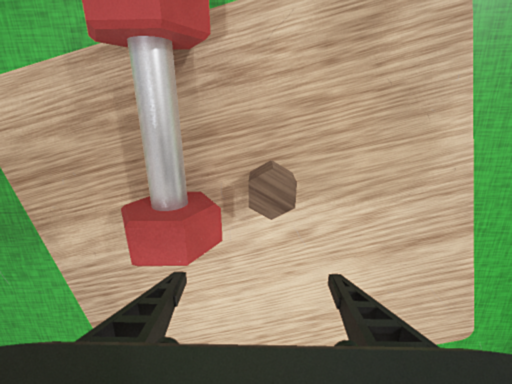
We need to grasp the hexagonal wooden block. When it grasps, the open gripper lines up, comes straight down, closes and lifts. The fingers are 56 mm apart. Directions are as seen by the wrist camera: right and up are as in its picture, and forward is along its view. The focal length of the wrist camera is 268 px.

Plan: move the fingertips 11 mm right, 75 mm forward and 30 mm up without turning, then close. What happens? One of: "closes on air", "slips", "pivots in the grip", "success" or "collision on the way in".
closes on air
